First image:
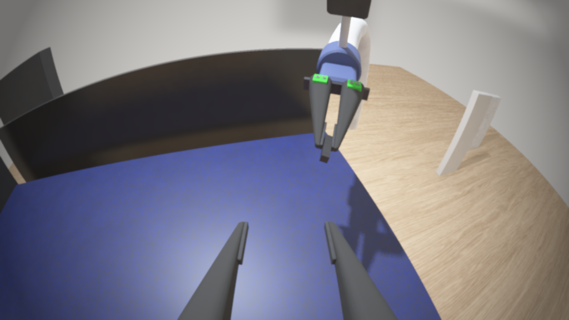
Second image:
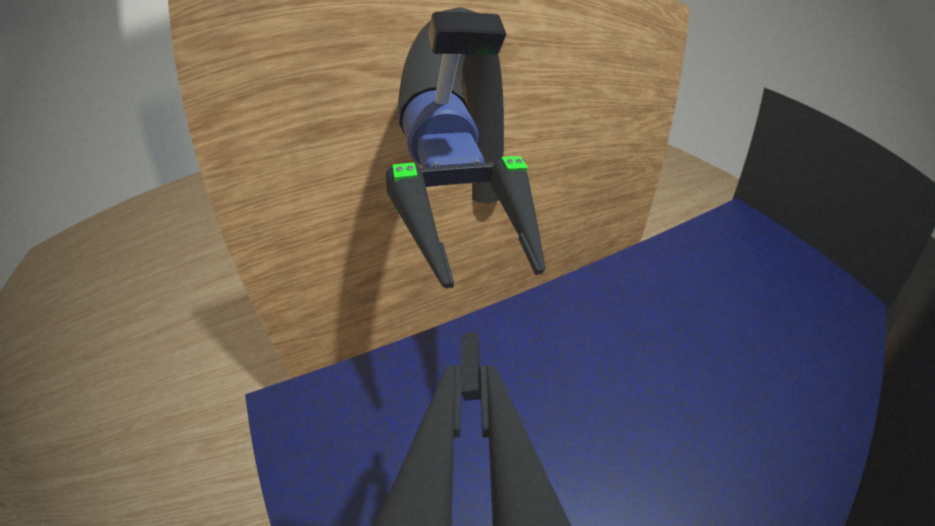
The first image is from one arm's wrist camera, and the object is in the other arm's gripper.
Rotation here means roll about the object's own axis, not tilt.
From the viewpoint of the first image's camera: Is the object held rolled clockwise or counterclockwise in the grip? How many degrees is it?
clockwise, 10°

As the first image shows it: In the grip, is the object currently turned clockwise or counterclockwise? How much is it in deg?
clockwise, 10°
